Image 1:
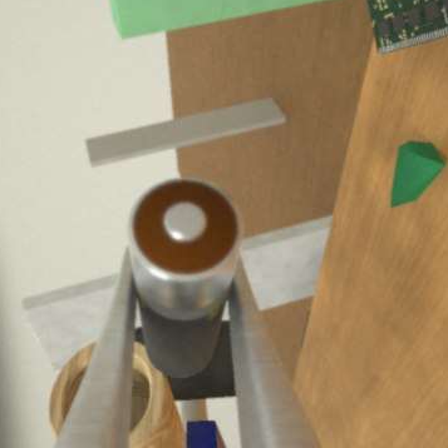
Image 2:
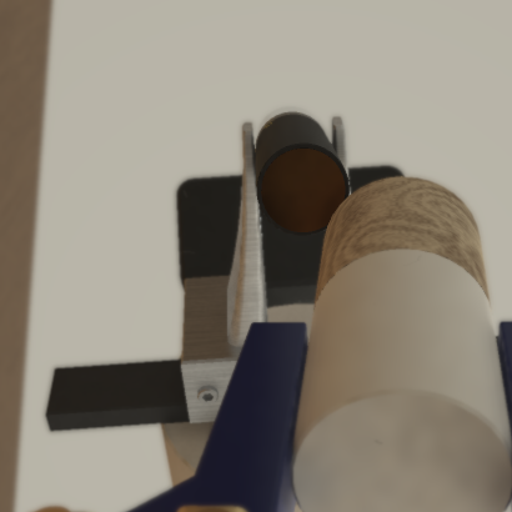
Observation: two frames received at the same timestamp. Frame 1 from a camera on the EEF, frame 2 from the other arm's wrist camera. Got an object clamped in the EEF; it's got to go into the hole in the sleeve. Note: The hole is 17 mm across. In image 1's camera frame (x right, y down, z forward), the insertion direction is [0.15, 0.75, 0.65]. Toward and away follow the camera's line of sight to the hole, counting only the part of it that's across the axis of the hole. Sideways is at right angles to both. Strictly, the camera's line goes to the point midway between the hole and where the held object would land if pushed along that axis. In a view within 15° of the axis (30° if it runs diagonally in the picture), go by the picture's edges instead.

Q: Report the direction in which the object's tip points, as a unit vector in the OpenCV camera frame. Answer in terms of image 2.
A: [0.05, 0.38, -0.92]
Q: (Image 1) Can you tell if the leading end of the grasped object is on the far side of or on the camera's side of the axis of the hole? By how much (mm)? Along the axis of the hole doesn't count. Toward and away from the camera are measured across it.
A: far side, 1.4 mm
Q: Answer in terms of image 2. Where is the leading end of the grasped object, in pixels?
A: (303, 191)
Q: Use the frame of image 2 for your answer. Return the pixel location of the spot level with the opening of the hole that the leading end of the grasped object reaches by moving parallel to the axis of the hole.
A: (301, 199)
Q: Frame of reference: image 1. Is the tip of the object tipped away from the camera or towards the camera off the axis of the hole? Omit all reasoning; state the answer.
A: away
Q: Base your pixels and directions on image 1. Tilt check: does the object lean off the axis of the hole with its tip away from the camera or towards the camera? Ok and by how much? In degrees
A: away, 15°
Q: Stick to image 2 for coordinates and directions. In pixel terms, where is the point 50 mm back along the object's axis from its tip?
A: (290, 142)
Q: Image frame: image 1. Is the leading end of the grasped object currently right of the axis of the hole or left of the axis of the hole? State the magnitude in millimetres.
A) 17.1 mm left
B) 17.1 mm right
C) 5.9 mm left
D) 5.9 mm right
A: B
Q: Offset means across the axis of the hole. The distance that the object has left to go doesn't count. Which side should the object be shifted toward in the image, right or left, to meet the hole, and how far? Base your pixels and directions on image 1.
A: Left, 17.1 mm
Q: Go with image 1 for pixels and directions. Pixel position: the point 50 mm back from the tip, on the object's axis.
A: (185, 224)
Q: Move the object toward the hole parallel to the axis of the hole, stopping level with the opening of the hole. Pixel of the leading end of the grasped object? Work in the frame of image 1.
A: (181, 348)
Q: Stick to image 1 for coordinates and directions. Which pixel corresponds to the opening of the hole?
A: (107, 393)
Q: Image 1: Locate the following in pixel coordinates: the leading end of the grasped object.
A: (179, 340)
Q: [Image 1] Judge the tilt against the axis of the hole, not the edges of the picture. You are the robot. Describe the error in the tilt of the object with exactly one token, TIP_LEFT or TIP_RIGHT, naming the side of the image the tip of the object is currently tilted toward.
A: TIP_LEFT
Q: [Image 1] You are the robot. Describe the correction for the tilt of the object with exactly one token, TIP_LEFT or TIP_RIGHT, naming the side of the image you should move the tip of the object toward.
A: TIP_RIGHT
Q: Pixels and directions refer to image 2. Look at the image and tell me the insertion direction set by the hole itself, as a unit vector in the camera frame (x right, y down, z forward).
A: [-0.09, 0.57, -0.82]
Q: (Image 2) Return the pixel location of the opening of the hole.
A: (401, 248)
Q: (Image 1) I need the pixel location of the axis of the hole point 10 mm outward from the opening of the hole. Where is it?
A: (94, 371)
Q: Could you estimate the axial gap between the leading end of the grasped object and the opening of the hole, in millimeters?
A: 3.2 mm
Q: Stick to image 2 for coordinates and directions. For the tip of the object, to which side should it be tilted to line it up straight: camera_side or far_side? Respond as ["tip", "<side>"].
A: ["tip", "far_side"]
